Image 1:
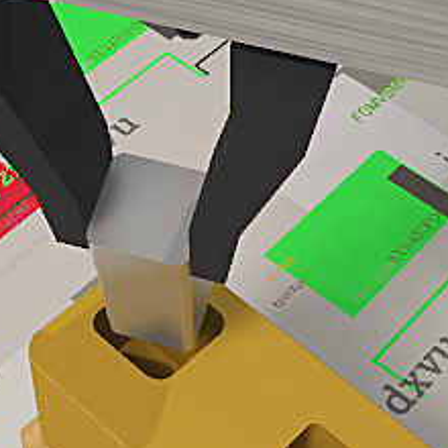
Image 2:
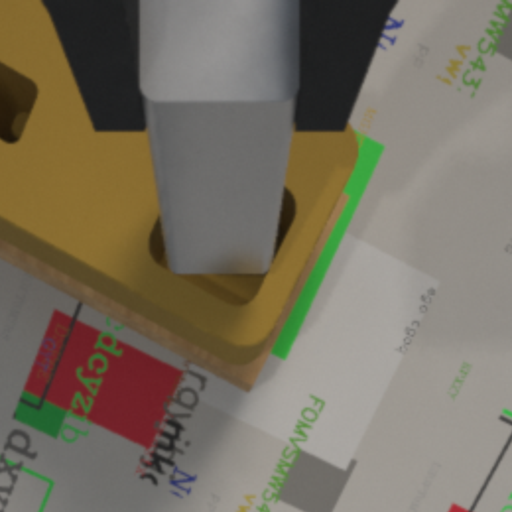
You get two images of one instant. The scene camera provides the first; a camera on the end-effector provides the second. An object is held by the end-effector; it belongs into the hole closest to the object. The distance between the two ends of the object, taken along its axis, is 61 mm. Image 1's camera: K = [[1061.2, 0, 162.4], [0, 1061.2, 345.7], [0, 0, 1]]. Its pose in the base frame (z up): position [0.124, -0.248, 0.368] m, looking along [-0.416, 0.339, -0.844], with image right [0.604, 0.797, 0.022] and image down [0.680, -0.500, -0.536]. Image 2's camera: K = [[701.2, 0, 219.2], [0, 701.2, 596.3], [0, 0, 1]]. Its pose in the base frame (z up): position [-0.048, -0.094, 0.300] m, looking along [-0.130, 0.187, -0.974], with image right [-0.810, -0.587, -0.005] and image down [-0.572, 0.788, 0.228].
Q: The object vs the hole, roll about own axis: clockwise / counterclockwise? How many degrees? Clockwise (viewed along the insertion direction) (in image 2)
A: 28° counterclockwise

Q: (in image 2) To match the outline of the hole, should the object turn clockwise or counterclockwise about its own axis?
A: Clockwise

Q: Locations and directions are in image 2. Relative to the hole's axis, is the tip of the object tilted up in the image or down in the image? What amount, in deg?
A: 13° down

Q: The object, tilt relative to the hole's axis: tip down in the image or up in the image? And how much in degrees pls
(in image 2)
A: 13° down

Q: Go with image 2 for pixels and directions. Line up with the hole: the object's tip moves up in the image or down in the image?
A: Up

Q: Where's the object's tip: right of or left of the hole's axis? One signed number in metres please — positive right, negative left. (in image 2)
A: -0.001
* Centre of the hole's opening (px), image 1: x=158, y=322
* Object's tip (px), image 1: x=162, y=302
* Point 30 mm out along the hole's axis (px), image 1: x=160, y=263
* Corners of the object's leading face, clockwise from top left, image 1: x=133, y=253, x=216, y=274, x=192, y=353, x=107, y=331
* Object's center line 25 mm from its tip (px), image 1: x=158, y=268
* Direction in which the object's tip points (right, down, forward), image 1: [0.05, 0.34, 0.94]
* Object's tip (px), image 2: x=219, y=221
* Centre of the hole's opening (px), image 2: x=221, y=226
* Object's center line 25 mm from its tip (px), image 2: x=219, y=159
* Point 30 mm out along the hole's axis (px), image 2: x=221, y=187
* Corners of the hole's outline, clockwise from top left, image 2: x=195, y=134, x=305, y=198, x=247, y=314, x=140, y=255
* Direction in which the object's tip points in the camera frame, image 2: [0.00, 0.00, 1.00]
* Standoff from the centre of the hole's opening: 0.009 m
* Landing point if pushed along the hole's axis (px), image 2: x=219, y=232
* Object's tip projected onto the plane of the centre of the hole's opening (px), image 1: x=161, y=319

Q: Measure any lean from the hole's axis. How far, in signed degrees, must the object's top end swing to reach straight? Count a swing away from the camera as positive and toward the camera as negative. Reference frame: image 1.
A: +13°
